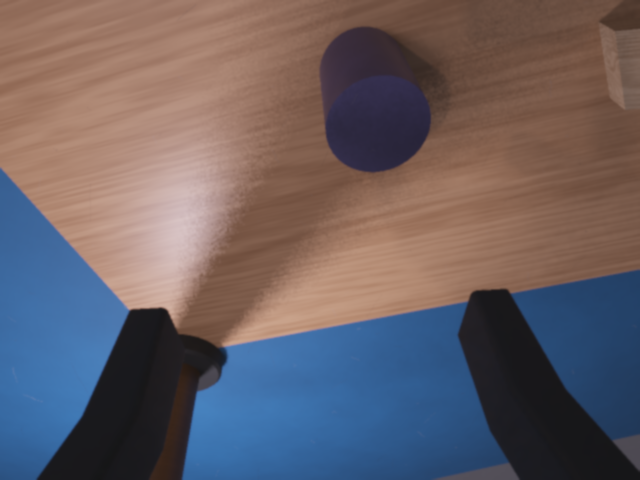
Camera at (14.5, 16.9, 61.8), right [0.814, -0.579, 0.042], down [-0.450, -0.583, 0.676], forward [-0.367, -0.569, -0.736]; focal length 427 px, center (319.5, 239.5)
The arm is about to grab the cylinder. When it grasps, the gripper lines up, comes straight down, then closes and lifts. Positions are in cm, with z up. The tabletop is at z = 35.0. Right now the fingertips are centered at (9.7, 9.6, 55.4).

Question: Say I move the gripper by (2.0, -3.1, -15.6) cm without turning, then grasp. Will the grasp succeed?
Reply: Yes.

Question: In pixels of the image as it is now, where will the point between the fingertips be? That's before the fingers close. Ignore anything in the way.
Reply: (372, 99)

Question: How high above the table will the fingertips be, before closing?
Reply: 4.8 cm

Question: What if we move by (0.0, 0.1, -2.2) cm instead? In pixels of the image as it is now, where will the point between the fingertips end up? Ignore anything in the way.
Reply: (315, 258)

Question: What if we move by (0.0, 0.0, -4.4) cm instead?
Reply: (316, 211)

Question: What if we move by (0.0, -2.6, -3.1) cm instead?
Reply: (361, 283)

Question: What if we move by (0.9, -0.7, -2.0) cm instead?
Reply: (356, 266)
